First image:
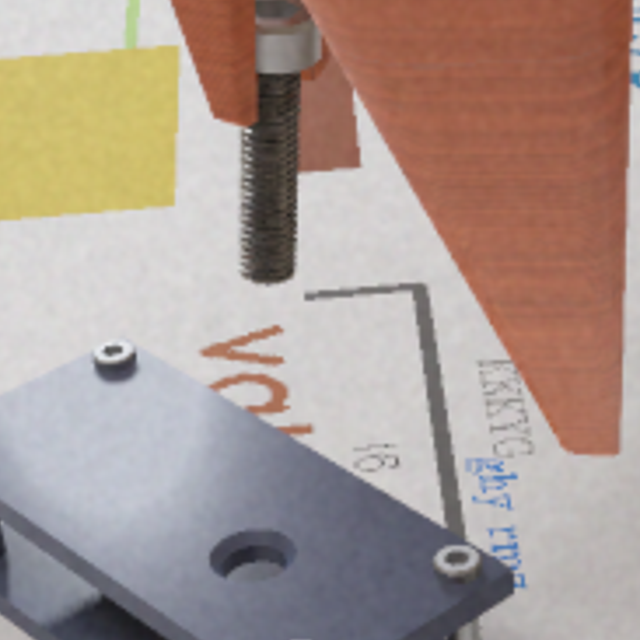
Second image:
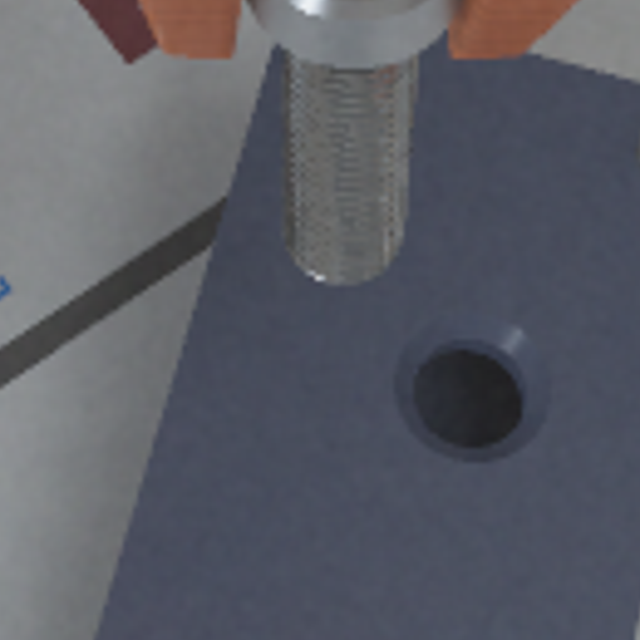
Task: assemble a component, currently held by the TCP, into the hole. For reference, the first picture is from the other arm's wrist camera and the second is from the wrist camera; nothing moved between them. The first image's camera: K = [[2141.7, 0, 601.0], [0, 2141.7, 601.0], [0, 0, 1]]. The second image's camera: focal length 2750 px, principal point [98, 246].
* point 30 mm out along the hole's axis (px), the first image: [225, 378]
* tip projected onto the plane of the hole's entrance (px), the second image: [302, 403]
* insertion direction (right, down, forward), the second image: [0.00, 0.34, 0.94]
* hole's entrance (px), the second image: [472, 386]
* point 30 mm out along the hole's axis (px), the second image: [527, 259]

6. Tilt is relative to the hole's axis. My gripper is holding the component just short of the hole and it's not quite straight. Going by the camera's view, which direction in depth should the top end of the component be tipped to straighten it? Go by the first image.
Away from the camera
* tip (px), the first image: [266, 272]
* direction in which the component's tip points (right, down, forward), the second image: [0.06, 0.45, 0.89]
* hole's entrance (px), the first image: [252, 555]
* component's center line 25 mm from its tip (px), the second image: [351, 39]
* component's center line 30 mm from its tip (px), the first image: [270, 67]
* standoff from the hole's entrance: 38.8 mm
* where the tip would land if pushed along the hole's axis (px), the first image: [297, 502]

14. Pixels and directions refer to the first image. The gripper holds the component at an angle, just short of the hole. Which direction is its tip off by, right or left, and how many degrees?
Left, 8 degrees

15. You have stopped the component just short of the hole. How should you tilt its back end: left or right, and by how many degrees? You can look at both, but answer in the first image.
Left, 8°

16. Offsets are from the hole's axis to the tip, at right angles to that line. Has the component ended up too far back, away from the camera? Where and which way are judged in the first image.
Yes

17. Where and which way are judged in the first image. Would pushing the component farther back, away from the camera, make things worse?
Yes
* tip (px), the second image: [343, 234]
